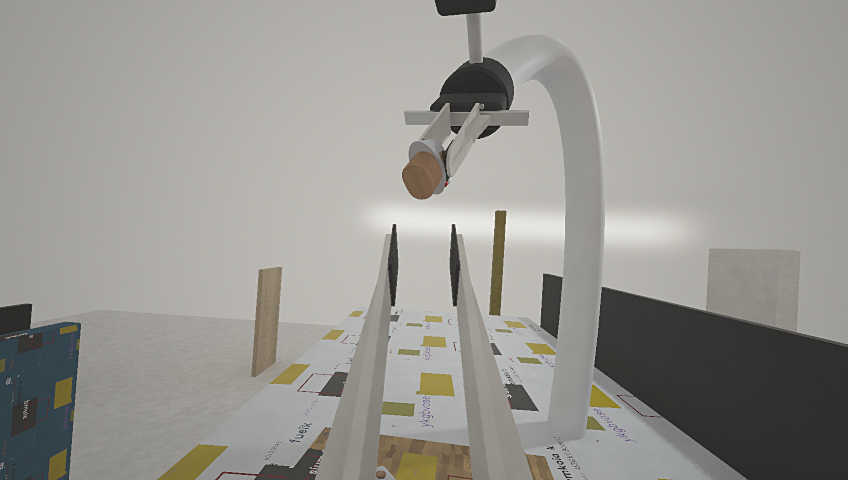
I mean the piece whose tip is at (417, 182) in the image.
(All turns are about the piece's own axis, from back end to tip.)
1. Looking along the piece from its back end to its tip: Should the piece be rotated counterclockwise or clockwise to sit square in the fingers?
Counterclockwise
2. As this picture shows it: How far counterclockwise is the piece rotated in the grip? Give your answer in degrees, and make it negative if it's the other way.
21
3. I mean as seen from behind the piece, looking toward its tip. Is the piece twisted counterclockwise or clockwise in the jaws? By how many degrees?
21° clockwise
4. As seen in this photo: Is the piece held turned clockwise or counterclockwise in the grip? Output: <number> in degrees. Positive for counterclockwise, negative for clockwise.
21
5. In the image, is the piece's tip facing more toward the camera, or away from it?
Toward
